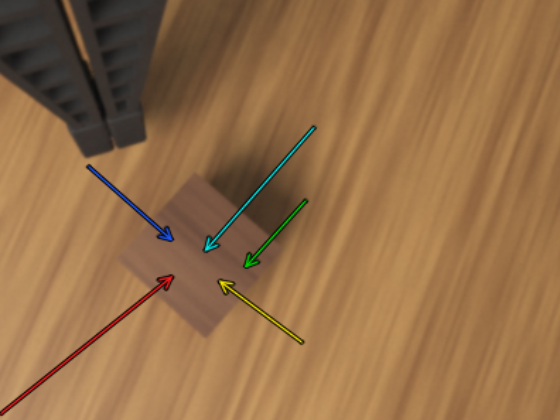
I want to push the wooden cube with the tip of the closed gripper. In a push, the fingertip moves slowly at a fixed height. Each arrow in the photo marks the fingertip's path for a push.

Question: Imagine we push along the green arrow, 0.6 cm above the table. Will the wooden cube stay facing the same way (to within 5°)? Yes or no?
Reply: No
